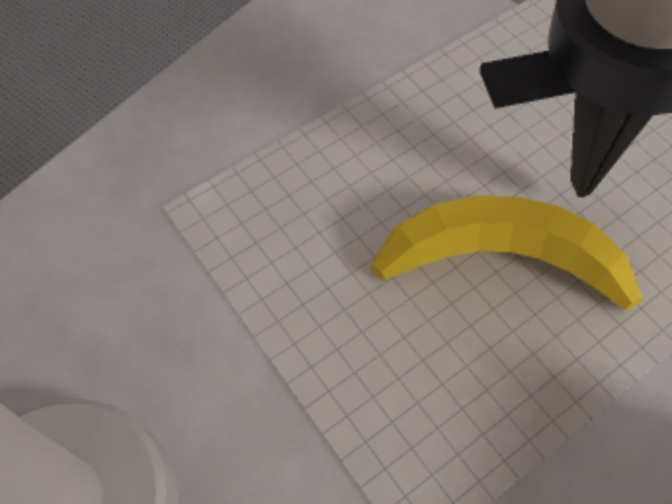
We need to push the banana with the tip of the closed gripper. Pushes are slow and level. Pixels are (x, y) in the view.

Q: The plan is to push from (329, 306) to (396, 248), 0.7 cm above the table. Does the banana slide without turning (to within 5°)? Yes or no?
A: No
